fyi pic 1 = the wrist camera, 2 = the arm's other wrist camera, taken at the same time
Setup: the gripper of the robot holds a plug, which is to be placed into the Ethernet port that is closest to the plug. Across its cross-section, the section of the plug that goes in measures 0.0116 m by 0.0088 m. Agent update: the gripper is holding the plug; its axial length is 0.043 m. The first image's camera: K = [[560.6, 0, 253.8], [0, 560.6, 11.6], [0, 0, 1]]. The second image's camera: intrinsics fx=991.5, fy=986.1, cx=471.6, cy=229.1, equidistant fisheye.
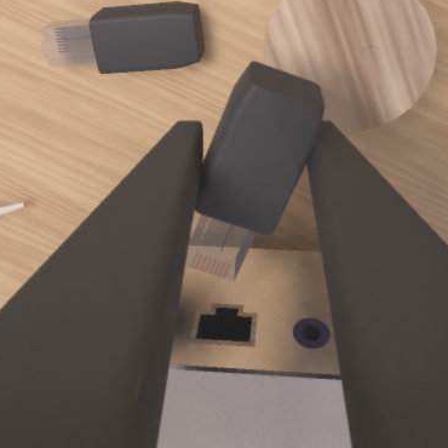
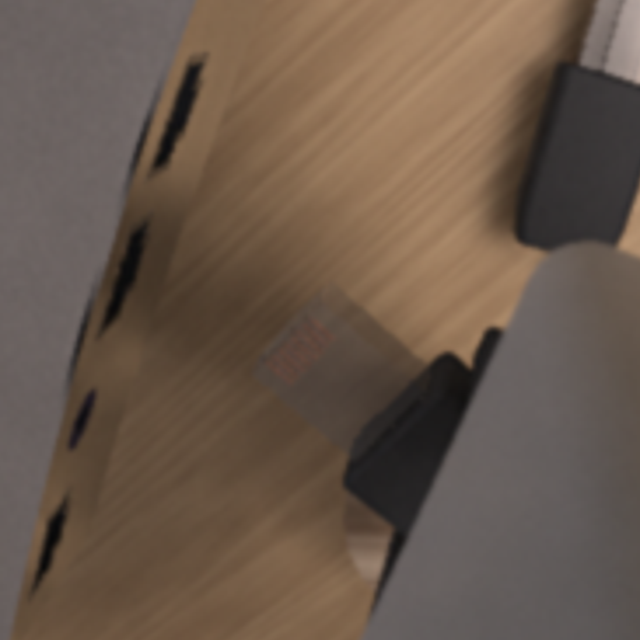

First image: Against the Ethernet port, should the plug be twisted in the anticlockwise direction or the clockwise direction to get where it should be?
clockwise
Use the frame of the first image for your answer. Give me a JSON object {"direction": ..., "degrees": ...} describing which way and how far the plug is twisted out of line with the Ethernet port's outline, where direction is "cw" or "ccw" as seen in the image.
{"direction": "ccw", "degrees": 4}
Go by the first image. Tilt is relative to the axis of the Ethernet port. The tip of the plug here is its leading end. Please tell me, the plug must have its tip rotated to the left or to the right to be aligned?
To the right.
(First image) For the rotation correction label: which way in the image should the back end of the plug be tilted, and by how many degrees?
Left, 21°
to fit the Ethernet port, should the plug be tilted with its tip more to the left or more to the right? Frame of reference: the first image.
right
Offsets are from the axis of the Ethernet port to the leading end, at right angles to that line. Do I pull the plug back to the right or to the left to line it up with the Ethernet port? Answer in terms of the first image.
right
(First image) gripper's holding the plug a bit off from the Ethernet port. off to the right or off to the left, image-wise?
to the left
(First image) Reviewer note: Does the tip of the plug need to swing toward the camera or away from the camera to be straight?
The tip needs to swing 4° toward the camera.
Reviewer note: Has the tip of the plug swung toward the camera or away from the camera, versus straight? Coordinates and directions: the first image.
The tip has swung 4° away from the camera.
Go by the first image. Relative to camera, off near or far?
Near
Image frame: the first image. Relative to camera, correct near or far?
Far
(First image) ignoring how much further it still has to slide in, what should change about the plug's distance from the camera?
make it farther
